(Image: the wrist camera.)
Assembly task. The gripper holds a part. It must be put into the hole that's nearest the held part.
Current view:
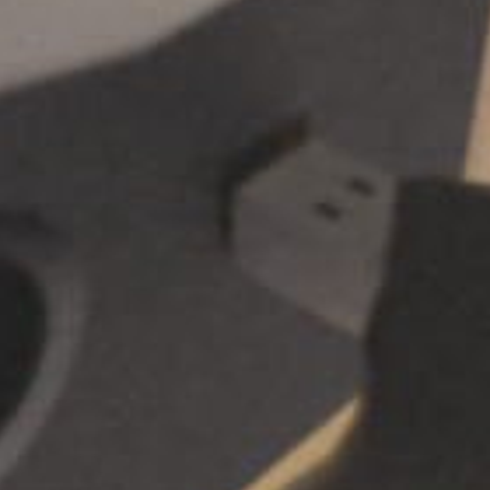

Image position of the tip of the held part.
(269, 206)
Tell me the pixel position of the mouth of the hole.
(262, 184)
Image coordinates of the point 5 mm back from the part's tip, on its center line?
(330, 239)
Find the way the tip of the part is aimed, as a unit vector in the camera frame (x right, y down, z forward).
[-0.85, -0.42, 0.32]
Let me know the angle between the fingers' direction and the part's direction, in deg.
59.4 degrees
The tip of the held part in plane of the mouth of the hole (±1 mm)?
yes
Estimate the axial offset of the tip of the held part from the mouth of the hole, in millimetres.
0.5 mm
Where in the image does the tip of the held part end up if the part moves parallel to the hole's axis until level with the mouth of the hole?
(262, 203)
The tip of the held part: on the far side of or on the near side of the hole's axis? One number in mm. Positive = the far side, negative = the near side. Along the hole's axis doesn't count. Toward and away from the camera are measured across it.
1.3
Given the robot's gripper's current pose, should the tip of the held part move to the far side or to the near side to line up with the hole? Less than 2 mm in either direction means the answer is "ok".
ok
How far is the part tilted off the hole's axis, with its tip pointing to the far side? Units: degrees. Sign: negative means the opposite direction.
-1.3
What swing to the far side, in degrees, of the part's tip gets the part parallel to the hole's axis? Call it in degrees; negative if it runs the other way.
1.3
